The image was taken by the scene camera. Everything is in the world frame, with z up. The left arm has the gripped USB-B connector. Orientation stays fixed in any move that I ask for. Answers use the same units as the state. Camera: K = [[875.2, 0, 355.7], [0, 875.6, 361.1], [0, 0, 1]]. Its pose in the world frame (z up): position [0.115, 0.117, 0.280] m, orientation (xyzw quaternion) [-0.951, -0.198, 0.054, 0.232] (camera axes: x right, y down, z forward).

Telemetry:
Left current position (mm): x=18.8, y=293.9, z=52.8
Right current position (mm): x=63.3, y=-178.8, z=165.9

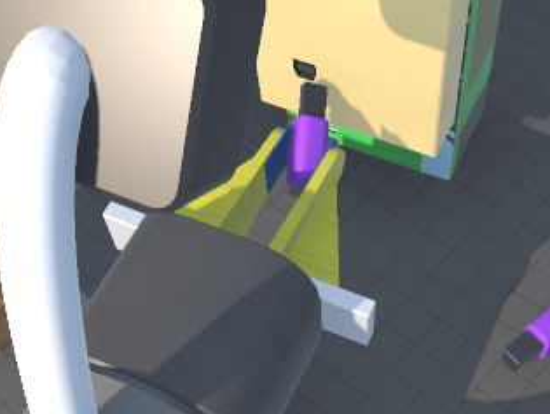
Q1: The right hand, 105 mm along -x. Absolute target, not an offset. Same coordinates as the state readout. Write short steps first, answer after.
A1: Now at x=63.3, y=-178.8, z=165.9
Move by x=-105.0, y=0.0, z=0.0
x: 63.3 - 105.0 = -41.7
y: -178.8 + 0.0 = -178.8
z: 165.9 + 0.0 = 165.9
Answer: x=-41.7, y=-178.8, z=165.9
